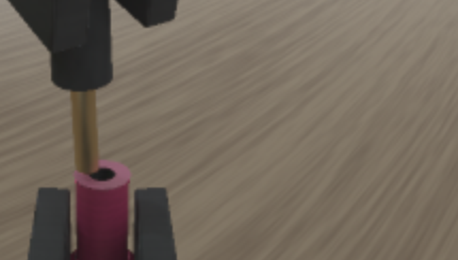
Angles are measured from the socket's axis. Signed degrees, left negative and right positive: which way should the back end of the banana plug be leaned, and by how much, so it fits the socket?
+2°

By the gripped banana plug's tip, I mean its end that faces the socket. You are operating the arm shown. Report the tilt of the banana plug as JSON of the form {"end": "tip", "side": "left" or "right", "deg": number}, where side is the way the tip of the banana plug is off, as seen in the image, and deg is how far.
{"end": "tip", "side": "right", "deg": 2}

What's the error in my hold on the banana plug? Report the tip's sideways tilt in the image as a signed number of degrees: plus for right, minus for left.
2°

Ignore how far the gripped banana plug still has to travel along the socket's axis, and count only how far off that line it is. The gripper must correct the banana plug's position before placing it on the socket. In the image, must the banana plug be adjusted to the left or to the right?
To the right
